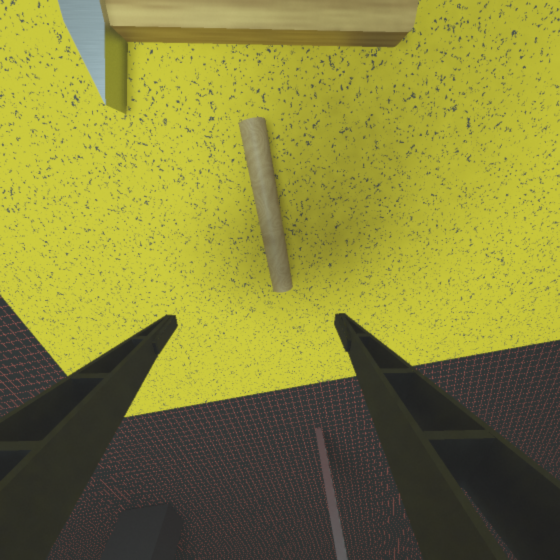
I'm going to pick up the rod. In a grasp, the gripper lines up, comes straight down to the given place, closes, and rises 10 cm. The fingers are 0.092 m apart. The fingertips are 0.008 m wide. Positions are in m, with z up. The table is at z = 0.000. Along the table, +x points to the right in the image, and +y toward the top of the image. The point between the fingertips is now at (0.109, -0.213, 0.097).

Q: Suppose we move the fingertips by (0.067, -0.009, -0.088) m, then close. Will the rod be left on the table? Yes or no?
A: Yes

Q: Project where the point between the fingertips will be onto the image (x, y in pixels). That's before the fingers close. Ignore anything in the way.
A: (331, 275)

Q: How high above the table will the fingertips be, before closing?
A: 0.009 m

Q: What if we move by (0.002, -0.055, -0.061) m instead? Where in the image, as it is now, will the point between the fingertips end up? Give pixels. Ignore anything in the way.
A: (265, 331)

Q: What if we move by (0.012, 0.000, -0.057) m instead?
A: (276, 279)

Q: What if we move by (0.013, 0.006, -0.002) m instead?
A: (278, 309)

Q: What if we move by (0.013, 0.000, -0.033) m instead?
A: (277, 293)

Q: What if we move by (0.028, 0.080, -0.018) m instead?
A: (305, 169)

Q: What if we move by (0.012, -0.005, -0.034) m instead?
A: (276, 298)

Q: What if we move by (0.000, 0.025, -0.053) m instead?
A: (259, 252)

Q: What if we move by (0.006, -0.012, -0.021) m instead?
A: (268, 317)
